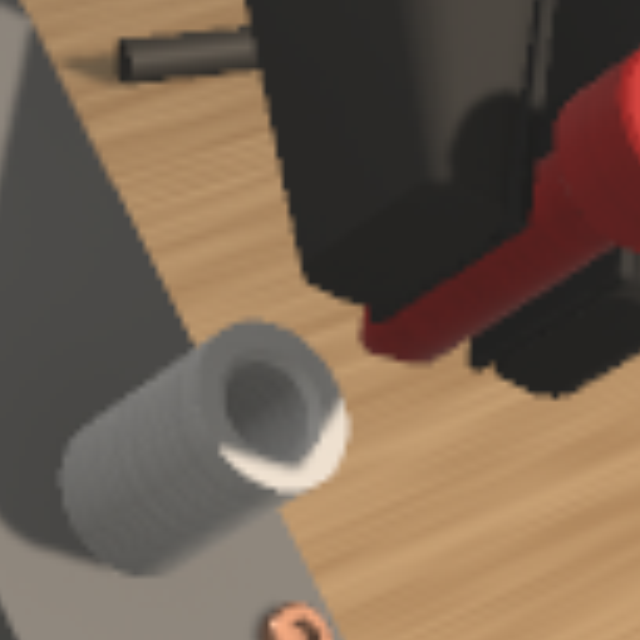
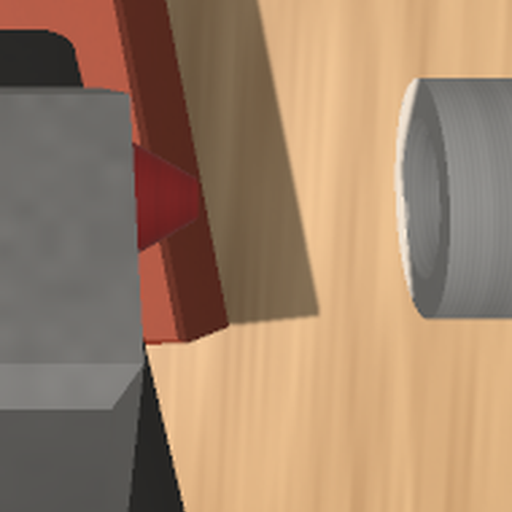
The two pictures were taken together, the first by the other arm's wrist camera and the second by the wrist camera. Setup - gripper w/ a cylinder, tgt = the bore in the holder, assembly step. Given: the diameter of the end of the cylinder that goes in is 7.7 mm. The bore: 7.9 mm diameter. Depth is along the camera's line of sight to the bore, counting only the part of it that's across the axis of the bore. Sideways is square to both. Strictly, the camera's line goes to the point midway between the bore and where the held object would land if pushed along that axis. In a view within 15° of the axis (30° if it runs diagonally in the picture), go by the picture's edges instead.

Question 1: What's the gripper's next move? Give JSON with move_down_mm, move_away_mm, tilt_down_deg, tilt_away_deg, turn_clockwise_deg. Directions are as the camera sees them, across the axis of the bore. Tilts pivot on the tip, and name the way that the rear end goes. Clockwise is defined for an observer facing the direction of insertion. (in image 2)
{"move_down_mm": -0.1, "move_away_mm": 0.0, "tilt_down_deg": 0, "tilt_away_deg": 0, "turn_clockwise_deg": 0}
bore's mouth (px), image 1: (273, 404)
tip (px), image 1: (372, 340)
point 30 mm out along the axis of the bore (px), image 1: (503, 253)
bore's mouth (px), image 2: (420, 197)
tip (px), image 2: (196, 198)
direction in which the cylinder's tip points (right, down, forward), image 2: [1.00, 0.00, 0.01]
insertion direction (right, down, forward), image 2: [1.00, 0.00, 0.00]
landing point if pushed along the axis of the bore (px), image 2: (420, 198)
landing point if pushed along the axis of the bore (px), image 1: (274, 404)
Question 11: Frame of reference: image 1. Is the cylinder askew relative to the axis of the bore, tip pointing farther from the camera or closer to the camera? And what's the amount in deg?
0°
